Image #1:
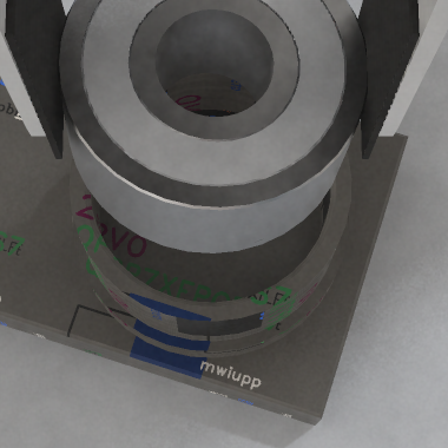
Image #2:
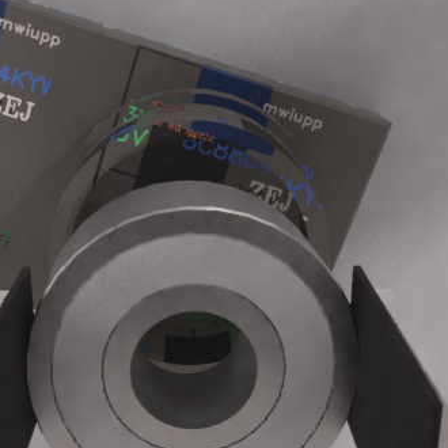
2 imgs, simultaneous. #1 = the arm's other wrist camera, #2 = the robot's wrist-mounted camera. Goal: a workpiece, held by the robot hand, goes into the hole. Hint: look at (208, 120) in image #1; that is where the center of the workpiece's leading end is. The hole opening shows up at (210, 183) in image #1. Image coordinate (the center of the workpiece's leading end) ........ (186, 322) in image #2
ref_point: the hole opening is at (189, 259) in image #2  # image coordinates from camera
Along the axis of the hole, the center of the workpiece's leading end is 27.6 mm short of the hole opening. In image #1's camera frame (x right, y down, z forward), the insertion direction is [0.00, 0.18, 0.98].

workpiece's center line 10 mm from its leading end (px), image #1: (211, 88)
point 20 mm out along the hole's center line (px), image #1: (210, 140)
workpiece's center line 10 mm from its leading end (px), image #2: (190, 349)
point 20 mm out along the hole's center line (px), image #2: (189, 302)
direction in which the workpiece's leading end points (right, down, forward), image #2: [-0.03, -0.27, 0.96]
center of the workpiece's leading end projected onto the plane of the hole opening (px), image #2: (187, 259)
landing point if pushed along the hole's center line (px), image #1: (208, 183)
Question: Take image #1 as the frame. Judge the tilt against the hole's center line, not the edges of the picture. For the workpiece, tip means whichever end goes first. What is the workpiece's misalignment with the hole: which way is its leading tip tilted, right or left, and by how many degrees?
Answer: Left, 3 degrees
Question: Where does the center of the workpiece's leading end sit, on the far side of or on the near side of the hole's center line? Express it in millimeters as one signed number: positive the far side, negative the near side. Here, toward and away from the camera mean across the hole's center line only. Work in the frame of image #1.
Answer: 0.0
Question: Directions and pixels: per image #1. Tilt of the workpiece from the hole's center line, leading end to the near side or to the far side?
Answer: near side
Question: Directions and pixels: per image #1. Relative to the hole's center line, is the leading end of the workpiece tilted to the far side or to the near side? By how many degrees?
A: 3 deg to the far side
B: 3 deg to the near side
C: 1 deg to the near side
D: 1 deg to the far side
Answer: B
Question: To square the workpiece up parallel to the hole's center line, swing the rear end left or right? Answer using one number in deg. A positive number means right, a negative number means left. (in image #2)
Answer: -3
